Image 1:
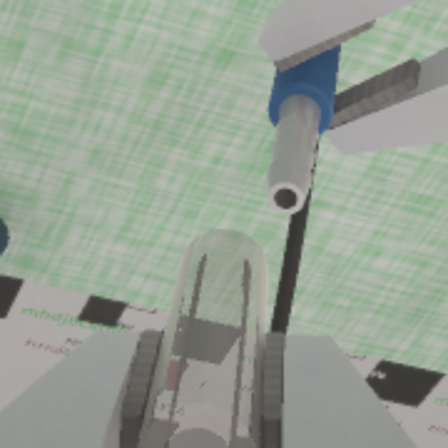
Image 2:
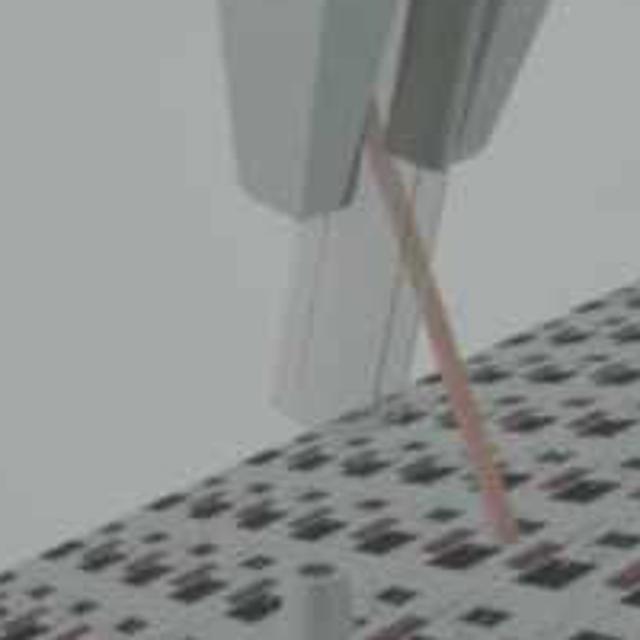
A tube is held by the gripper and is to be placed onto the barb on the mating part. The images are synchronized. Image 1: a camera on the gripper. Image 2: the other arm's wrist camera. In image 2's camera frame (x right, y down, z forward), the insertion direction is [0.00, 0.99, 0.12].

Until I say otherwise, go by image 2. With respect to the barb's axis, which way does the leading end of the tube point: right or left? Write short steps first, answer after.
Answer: Leading end at (335, 402)
30 mm back along its center line: (388, 109)
If it were straight, that would be at (332, 88)
The difference has a component of 54.6 px right
At about 11.04 px/mm, that's 54.6 / 11.04 = 4.9 mm
Its tail end leans asin(4.9 / 30) = 9° that way, so its leading end points left
Final answer: left
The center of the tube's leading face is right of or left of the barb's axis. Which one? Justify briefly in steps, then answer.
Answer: Leading end at (335, 402), barb at (317, 570)
Gap along the axis ≈ 13.4 mm
Pushed straight on, it lands at (337, 538)
Its miss has a component of 20.4 px right
Scale that way ≈ 10.7 px/mm
Offset = 20.4 / 10.7 = 1.9 mm
Final answer: right
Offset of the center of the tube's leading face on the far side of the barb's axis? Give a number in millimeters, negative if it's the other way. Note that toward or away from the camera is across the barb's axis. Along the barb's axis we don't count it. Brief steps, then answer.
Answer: Image 2: leading end at (335, 402), barb at (317, 570)
Image 1: leading end at (224, 273), barb at (285, 198)
Let g be the gap along the axis, d the offset away from image 2's camera, and s the offset to the right in image 2
s ≈ 1.9 mm
In image 2 it looks 15.3 mm out along the axis: 0.93 g + 0.38 d = 15.3
In image 1 it looks -6.8 mm across the axis (right is positive): -0.7 d - 0.72 s = -6.8
Solving: g = 13.3 mm, d = 7.8 mm
Final answer: 7.8
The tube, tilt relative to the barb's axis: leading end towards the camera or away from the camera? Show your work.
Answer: If it were straight, the tube would be seen about 73° from end-on
It's seen about 60° from end-on
Its tail end leans 73 - 60 = 13° towards the camera, so its leading end points away from the camera
Final answer: away
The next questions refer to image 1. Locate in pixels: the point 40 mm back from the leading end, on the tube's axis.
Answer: (202, 422)
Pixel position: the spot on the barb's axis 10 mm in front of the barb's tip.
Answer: (278, 241)
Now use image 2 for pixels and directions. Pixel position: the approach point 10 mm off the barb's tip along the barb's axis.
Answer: (315, 464)
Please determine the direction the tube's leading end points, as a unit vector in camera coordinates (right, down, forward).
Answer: [-0.17, 0.92, 0.34]
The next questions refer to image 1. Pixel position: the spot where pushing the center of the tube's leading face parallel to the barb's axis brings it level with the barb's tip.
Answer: (237, 214)
